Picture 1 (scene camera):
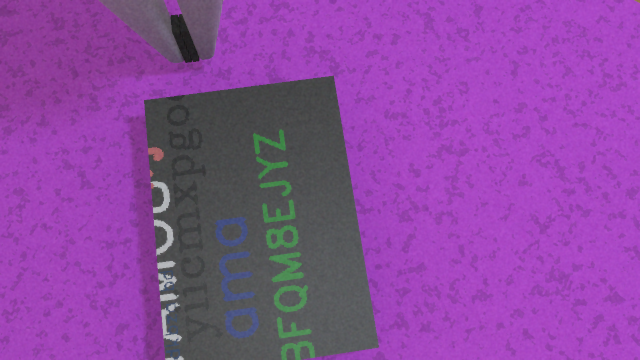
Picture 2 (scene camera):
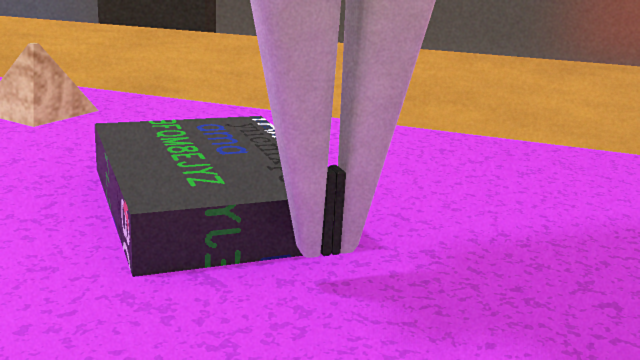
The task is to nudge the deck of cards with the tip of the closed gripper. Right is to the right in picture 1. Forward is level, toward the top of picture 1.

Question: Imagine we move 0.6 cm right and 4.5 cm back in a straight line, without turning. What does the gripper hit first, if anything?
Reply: The deck of cards
